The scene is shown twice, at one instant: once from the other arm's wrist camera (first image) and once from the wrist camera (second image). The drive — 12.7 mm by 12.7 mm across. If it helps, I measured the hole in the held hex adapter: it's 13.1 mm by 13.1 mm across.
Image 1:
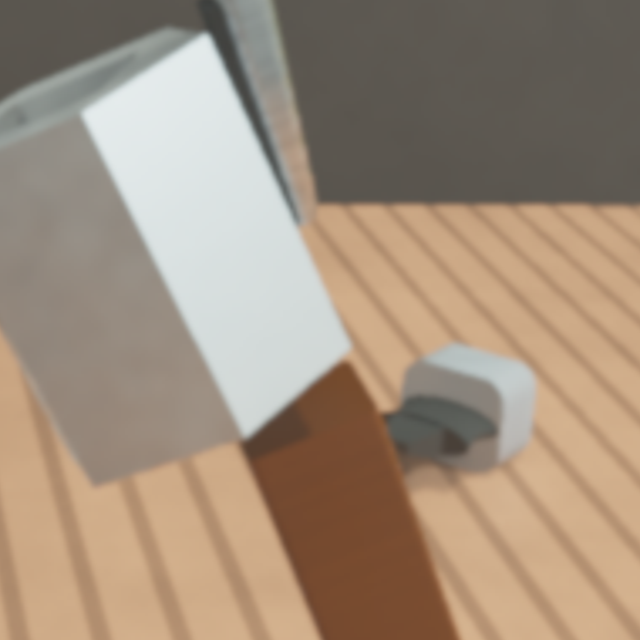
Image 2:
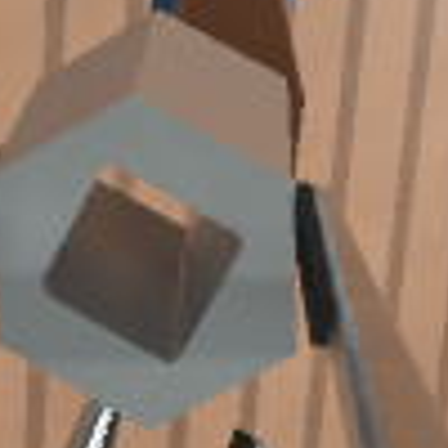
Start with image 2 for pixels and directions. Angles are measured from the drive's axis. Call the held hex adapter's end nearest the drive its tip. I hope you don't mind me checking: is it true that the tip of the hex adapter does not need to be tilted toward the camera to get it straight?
No
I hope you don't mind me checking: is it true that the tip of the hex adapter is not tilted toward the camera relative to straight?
Yes
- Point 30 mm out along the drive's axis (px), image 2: [253, 296]
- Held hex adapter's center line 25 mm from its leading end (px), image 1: [73, 143]
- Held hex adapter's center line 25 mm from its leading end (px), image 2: [144, 245]
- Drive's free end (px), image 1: [299, 408]
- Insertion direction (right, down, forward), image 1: [0.30, 0.79, 0.54]
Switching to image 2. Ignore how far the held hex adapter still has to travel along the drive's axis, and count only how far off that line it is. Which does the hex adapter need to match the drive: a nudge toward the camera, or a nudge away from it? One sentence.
It needs a nudge away from the camera.
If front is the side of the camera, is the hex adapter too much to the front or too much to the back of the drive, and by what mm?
Too much to the front, 1 mm.
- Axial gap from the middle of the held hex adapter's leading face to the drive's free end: 4 mm
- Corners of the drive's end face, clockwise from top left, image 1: [224, 408], [349, 357], [380, 409], [246, 463]
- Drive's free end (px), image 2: [237, 139]
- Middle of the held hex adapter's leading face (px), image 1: [204, 401]
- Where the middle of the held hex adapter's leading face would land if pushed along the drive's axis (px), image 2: [164, 129]
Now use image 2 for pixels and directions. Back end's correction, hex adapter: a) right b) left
a
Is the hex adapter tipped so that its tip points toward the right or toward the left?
Its tip points toward the right.
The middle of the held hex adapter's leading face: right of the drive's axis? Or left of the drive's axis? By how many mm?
Left, 8 mm
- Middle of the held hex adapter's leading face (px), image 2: [164, 147]
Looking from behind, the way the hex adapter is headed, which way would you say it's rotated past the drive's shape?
Clockwise.
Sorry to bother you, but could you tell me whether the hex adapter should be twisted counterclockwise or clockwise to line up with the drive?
Counterclockwise
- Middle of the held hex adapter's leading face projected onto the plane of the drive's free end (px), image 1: [220, 440]
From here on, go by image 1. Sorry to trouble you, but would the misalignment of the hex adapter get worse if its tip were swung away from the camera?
No
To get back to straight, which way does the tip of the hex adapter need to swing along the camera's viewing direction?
Away from the camera
